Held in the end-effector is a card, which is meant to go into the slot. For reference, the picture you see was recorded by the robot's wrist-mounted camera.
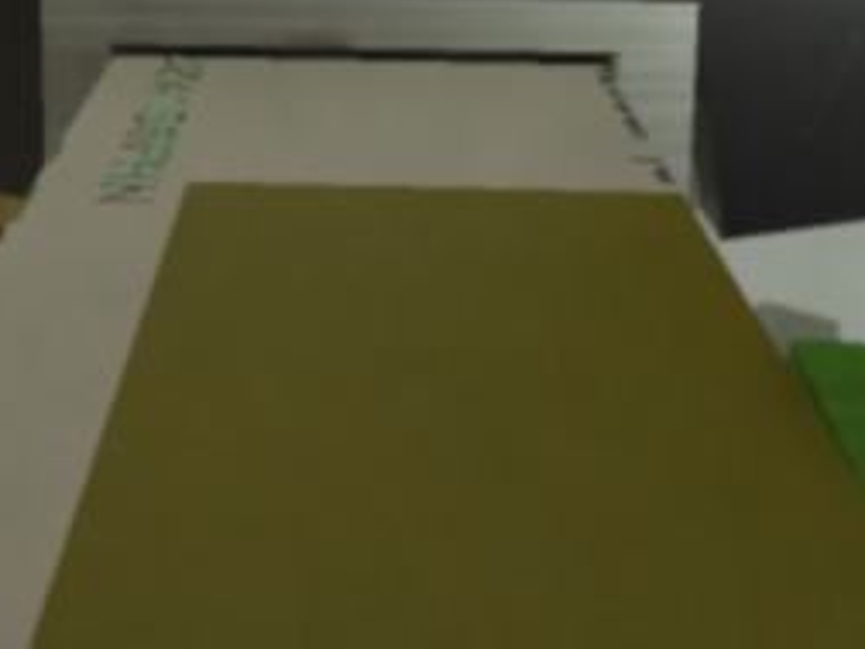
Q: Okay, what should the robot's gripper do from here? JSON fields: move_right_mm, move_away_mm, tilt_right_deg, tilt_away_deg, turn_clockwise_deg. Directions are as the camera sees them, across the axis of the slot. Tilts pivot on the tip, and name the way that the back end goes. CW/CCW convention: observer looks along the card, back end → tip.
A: {"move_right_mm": 0.1, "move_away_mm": 0.1, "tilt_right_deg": 0, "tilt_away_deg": 0, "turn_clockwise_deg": 0}
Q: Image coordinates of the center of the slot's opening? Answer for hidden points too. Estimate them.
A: x=359, y=64
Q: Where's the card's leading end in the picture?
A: x=358, y=64
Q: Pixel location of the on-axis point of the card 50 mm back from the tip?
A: x=356, y=303
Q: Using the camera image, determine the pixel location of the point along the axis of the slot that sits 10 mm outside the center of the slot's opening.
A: x=359, y=96
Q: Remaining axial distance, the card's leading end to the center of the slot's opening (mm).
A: 0.2 mm
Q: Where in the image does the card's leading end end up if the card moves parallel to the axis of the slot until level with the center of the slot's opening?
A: x=358, y=63
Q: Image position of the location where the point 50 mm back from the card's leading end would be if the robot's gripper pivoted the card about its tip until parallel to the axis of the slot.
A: x=358, y=303
